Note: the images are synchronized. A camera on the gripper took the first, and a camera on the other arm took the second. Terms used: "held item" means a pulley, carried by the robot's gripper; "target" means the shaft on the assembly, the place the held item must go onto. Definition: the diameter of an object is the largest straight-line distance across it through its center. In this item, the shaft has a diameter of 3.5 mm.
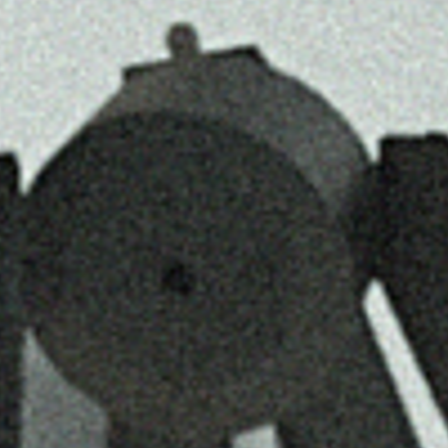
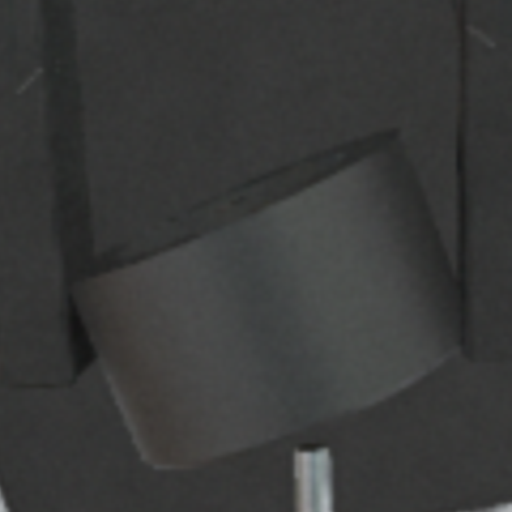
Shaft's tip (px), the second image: (311, 447)
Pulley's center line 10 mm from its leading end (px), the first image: (201, 241)
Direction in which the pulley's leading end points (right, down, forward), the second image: [0.41, 0.87, 0.27]
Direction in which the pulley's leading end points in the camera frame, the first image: [0.40, -0.30, 0.87]
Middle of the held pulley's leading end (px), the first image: (224, 207)
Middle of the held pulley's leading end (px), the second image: (304, 395)
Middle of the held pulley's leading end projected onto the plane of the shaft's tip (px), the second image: (307, 448)
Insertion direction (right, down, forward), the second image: [0.10, 0.94, 0.33]
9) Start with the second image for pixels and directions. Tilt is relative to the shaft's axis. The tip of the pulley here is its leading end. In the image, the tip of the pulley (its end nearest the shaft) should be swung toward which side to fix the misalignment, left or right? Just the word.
left
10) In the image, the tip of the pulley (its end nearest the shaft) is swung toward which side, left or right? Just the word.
right
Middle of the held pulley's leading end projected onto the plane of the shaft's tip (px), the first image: (220, 191)
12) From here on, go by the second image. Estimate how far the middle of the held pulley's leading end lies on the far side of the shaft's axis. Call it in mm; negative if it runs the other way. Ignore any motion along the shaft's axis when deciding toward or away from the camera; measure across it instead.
0
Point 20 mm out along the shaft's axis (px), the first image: (242, 253)
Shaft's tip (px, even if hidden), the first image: (224, 189)
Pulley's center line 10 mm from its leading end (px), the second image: (267, 301)
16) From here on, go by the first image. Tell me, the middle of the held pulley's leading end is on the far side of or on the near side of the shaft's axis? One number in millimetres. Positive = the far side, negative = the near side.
0
